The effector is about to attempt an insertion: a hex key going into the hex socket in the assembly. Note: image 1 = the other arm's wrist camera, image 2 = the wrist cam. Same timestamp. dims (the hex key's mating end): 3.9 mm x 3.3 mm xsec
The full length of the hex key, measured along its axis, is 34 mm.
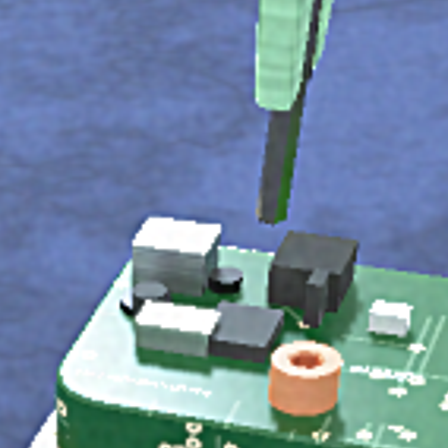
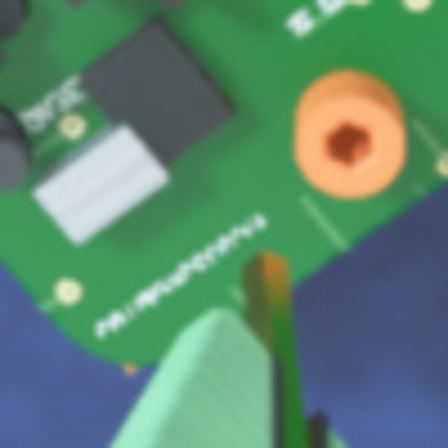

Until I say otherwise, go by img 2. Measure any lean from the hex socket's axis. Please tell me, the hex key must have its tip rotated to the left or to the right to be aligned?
To the right.
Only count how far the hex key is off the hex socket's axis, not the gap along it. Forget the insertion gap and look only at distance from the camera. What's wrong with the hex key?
Too far from the camera.
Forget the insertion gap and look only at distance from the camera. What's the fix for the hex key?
Move it toward the camera.
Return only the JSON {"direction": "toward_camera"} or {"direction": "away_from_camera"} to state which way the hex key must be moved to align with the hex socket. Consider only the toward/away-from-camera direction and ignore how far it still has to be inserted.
{"direction": "toward_camera"}
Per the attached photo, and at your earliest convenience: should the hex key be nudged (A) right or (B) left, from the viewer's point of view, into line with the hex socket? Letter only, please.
A
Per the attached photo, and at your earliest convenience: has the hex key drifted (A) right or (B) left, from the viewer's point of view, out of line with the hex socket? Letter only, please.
B
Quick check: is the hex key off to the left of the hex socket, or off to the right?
It's off to the left.
